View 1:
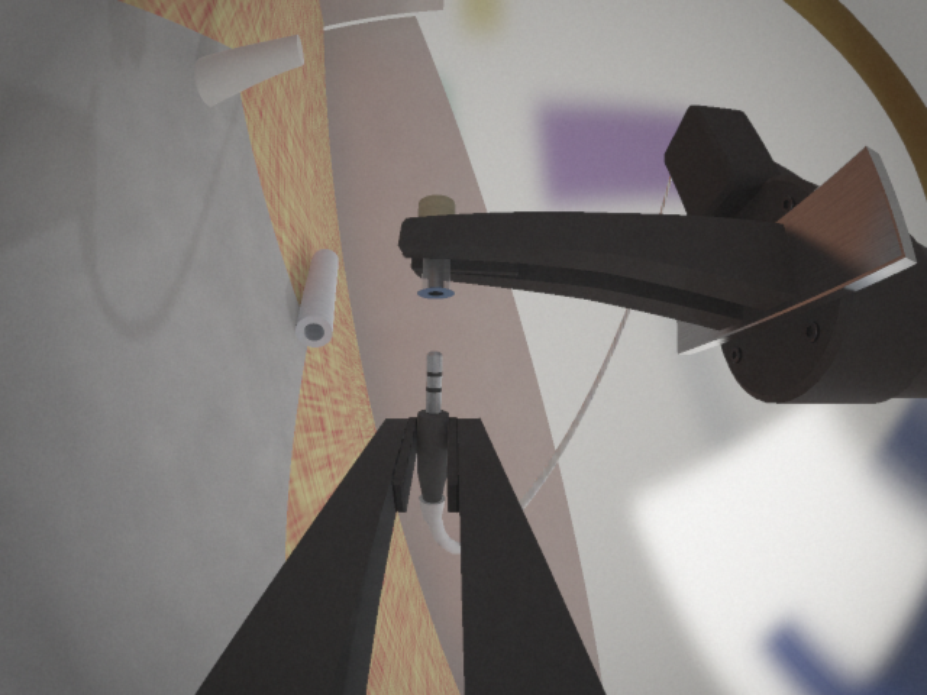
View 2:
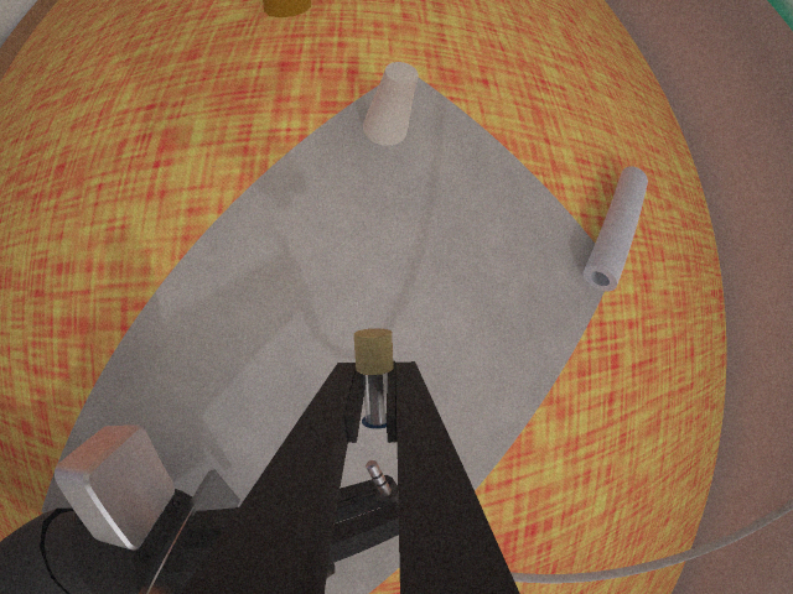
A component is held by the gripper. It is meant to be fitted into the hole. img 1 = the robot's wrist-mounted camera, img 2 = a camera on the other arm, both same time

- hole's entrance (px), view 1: [435, 293]
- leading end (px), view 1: [434, 352]
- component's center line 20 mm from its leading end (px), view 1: [432, 438]
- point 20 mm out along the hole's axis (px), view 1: [436, 379]
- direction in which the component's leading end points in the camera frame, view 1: [0.04, -0.99, -0.13]
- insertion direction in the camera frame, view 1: [-0.02, -0.99, 0.16]
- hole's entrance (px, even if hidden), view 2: [378, 420]
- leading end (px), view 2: [370, 463]
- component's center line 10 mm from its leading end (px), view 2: [382, 485]
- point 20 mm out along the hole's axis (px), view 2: [382, 477]
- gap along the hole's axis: 14.3 mm
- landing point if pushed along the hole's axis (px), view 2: [366, 421]
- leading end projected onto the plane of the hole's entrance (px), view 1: [434, 289]
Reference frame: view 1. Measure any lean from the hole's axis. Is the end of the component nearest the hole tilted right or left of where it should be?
right
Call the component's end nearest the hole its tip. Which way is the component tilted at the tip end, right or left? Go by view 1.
Right
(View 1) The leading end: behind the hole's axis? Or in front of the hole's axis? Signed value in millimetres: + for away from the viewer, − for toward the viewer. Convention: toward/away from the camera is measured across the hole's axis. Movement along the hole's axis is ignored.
-3.0
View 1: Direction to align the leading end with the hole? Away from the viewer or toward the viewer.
away
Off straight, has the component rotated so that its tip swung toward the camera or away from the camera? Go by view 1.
Toward the camera
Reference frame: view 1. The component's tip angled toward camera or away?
toward
